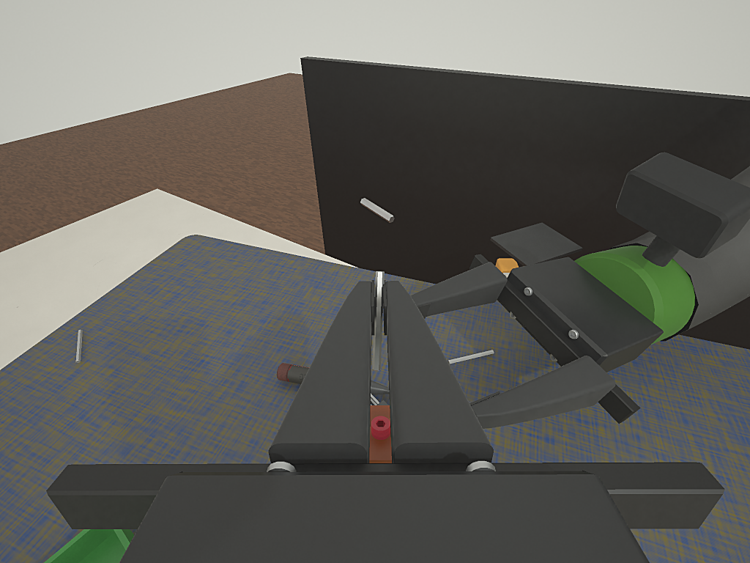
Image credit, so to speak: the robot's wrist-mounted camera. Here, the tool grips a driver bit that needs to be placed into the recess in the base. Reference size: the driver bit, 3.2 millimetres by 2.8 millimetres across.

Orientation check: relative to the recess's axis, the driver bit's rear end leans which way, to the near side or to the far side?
Far side
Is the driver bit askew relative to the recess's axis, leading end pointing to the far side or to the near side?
Near side
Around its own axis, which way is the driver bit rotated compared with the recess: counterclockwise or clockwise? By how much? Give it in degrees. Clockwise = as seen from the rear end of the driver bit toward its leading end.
Unclear from this view: probably between 32° clockwise and 6° counterclockwise. I'd look again from closer, or from another side.
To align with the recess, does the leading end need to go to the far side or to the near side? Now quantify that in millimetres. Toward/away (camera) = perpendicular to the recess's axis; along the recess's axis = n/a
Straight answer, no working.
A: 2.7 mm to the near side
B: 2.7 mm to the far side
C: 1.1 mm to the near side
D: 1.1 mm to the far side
A
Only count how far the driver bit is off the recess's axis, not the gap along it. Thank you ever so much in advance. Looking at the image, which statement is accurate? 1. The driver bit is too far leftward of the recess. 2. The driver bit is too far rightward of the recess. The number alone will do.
1
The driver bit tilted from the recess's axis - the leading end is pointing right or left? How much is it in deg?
3° left
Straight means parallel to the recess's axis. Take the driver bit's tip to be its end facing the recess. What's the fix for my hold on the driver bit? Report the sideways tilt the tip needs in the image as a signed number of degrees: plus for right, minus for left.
3°
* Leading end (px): [376, 369]
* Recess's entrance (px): [380, 423]
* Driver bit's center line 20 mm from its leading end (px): [378, 316]
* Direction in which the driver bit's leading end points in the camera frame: [-0.04, 1.00, 0.09]
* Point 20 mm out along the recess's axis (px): [380, 382]
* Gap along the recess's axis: 23.9 mm
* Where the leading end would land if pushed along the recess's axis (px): [377, 418]
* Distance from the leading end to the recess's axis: 3.1 mm
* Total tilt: 19°
